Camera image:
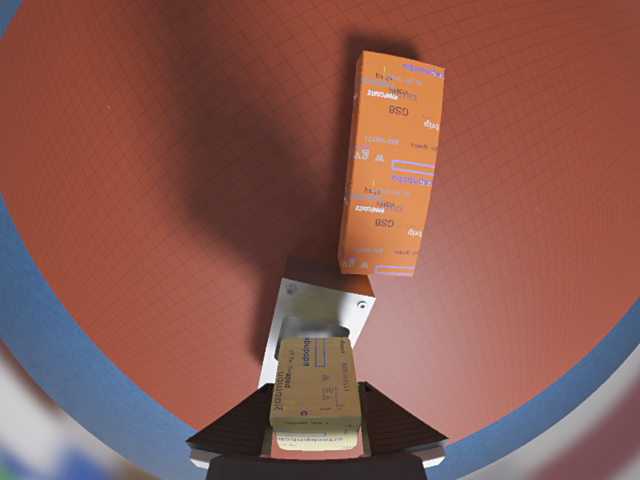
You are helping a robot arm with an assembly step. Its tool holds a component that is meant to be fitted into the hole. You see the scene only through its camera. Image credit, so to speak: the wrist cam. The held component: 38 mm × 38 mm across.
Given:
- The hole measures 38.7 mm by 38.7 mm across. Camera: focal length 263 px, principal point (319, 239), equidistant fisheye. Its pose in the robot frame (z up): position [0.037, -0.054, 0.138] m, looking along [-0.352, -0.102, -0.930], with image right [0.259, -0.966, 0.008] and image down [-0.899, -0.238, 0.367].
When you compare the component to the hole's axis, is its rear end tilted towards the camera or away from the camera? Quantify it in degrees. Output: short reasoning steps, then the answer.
If it were straight, the component would be seen about 48° from end-on
It's seen about 48° from end-on
Its rear end leans 48 - 48 = 0°
Answer: 0°
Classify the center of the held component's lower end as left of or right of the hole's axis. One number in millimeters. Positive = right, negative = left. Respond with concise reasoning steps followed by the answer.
Leading end at (316, 360), hole at (310, 346)
Gap along the axis ≈ 6.5 mm
Pushed straight in, it lands at (316, 352)
Its miss has a component of 6.1 px right
Scale that way ≈ 1.71 px/mm
Offset = 6.1 / 1.71 = 3.6 mm
Answer: 3.6
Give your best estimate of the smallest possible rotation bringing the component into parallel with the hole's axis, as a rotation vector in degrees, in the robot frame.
[0, 1, 0]
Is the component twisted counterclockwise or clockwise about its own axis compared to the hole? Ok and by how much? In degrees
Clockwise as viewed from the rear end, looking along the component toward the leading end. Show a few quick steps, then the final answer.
Across its leading end, its midline runs from (284, 359) to (348, 359)
Matched to the hole, that would run from (285, 354) to (346, 364)
So it's rolled about 16° counterclockwise
Answer: counterclockwise, 16°
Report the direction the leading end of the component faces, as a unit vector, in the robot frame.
[0.01, 0.00, -1.00]
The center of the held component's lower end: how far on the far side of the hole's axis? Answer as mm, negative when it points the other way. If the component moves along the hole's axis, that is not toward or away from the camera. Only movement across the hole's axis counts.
5.2
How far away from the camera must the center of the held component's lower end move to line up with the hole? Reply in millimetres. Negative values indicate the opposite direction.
-5.2
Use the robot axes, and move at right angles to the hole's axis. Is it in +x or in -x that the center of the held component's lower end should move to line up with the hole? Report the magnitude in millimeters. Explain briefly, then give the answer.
Move right ≈ -3.6 mm, along [0.24, -0.97, 0.00]
Move away from the camera ≈ -5.2 mm, along [-0.97, -0.24, 0.00]
x: -3.6 × 0.24 + -5.2 × -0.97 = 4.2 mm
Answer: +x, 4.2 mm
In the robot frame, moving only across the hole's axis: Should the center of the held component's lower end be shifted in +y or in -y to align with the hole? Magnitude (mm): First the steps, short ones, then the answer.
Move right ≈ -3.6 mm, along [0.24, -0.97, 0.00]
Move away from the camera ≈ -5.2 mm, along [-0.97, -0.24, 0.00]
y: -3.6 × -0.97 + -5.2 × -0.24 = 4.7 mm
Answer: +y, 4.7 mm
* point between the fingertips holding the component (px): (316, 388)
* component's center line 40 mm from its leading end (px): (316, 419)
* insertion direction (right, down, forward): [-0.01, -0.37, 0.93]
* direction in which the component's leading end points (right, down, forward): [-0.01, -0.38, 0.93]
